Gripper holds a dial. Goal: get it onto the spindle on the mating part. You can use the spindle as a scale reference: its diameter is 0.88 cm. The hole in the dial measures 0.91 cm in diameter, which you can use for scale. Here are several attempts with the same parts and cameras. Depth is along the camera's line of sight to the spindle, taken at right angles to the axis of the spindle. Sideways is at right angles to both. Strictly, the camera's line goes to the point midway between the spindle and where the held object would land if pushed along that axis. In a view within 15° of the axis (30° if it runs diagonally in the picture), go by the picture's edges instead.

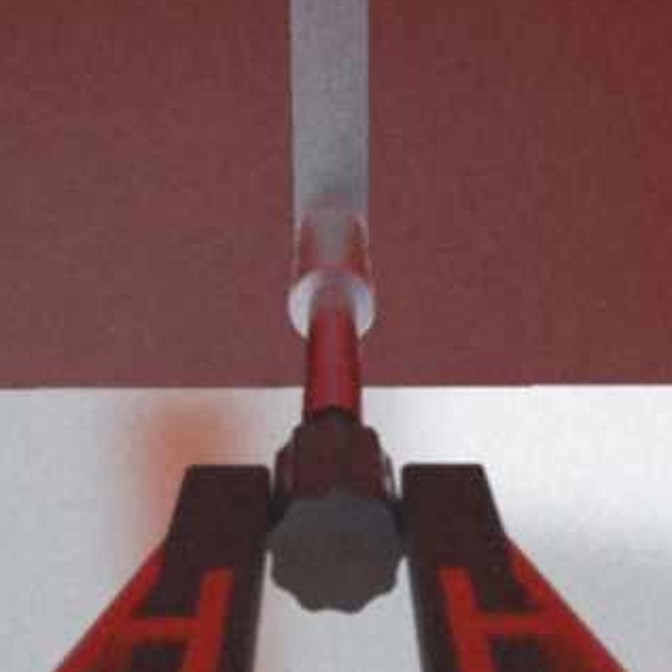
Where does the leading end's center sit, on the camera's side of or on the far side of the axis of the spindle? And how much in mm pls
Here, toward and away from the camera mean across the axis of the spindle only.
0 mm

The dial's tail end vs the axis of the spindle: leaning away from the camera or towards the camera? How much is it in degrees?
2° towards

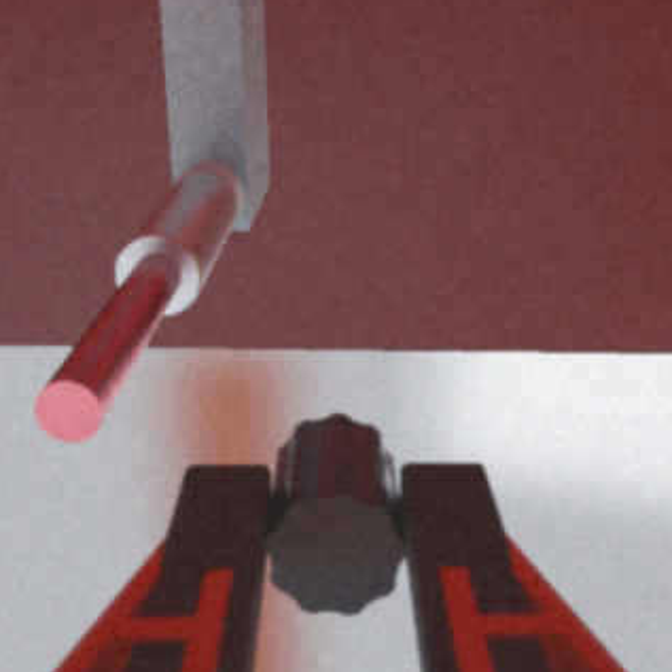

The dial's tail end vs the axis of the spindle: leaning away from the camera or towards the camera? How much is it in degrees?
3° towards

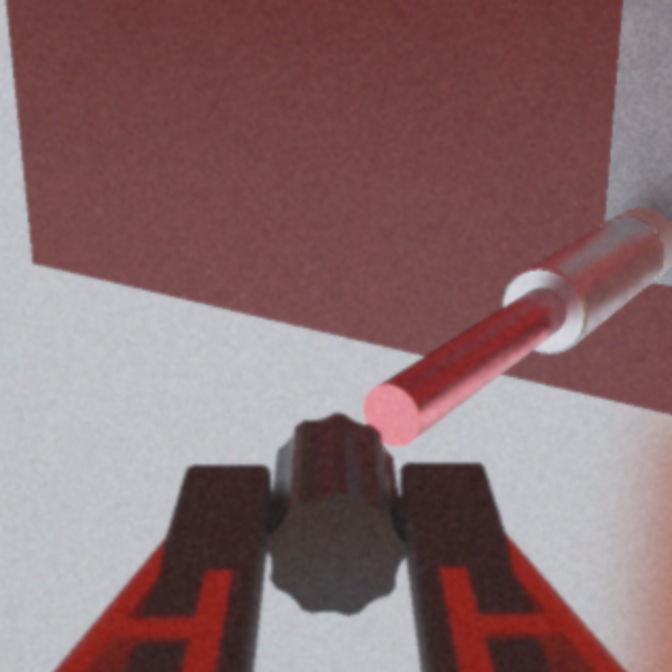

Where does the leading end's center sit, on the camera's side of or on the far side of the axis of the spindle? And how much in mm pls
1 mm to the far side

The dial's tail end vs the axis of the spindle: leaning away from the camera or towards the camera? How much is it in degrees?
26° towards

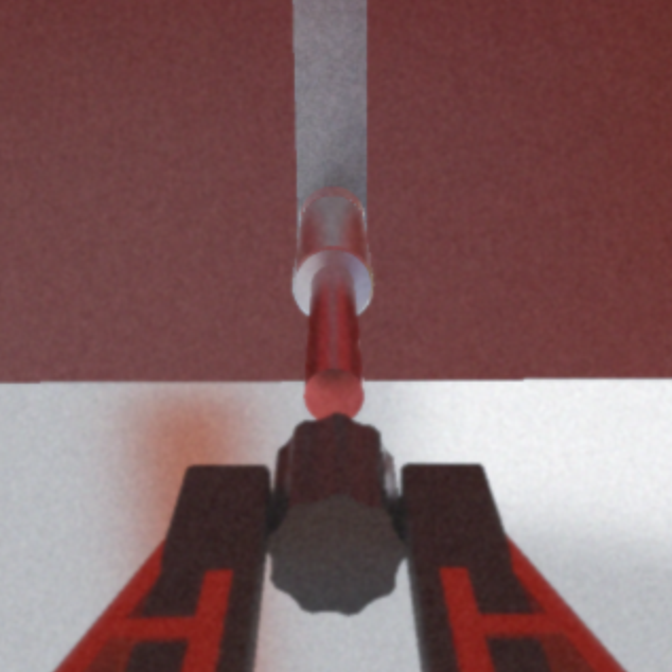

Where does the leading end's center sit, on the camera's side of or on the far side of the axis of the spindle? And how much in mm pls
0 mm

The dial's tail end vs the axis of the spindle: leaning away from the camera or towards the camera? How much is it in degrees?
0°

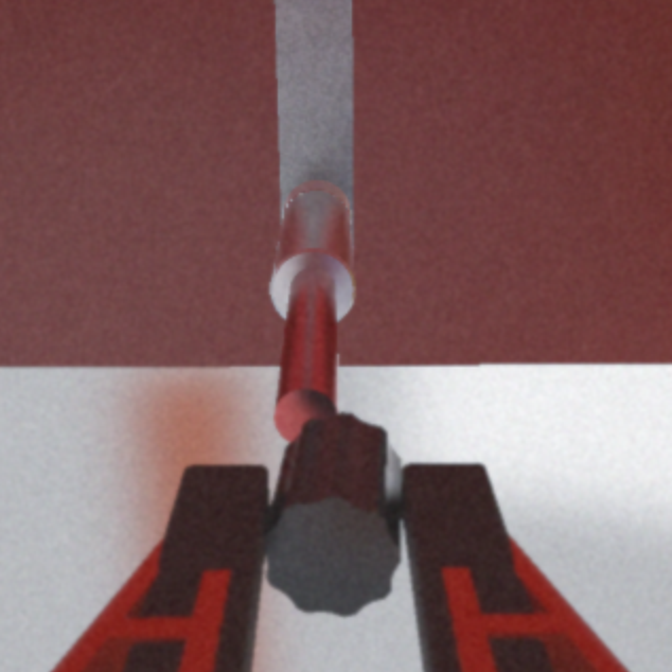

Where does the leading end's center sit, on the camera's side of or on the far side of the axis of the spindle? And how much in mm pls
0 mm

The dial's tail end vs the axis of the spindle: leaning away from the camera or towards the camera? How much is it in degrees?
0°

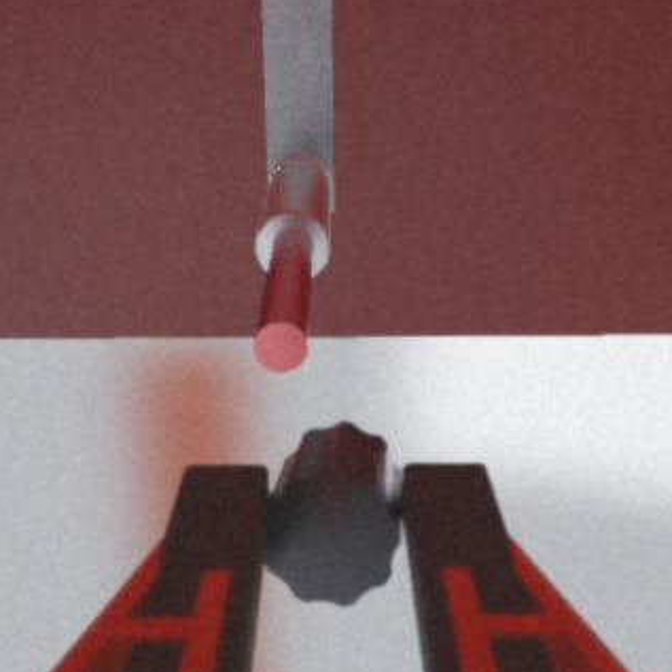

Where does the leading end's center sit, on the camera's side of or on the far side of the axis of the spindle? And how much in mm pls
0 mm

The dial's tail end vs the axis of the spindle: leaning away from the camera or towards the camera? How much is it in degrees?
13° towards
